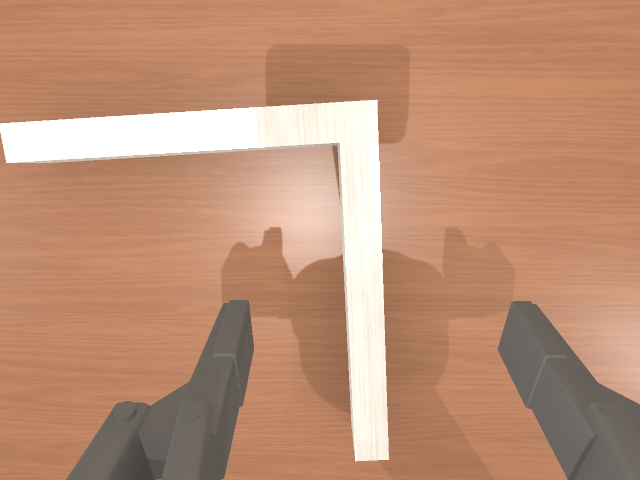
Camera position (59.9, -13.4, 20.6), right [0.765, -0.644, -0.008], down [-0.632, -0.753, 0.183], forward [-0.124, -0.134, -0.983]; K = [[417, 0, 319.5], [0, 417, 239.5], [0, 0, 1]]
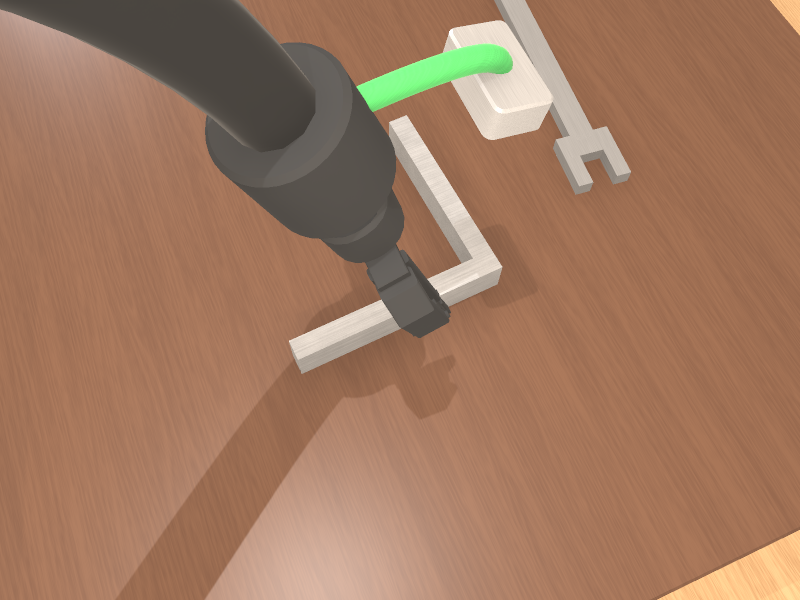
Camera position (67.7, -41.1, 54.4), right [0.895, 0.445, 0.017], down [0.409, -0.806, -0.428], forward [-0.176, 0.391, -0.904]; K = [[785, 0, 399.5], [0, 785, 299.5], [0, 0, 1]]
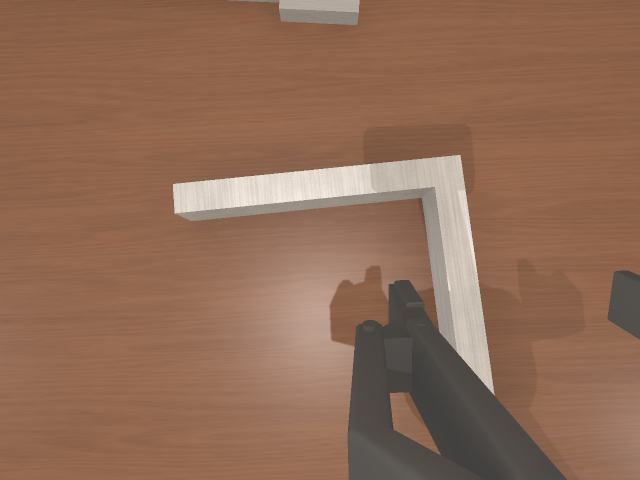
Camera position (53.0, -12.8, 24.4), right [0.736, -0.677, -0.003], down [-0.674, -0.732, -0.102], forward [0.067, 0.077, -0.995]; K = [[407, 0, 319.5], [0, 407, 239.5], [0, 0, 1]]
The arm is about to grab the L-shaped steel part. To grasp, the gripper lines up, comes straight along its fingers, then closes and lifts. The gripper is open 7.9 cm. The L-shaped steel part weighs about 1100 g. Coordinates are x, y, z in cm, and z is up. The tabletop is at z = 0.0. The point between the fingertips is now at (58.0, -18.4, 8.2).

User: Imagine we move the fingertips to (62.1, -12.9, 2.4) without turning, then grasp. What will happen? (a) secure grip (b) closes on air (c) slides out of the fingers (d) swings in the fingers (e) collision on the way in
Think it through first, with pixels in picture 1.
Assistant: Open fingertips: (262, 120) and (449, 120)
Their height above the table: 2.4 cm
Way in: a finger hits the L-shaped steel part at (248, 147).
Answer: e

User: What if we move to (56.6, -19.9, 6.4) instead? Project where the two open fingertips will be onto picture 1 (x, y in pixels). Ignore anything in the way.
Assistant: (259, 359) and (475, 360)

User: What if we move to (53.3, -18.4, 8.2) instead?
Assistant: (146, 410) and (387, 412)
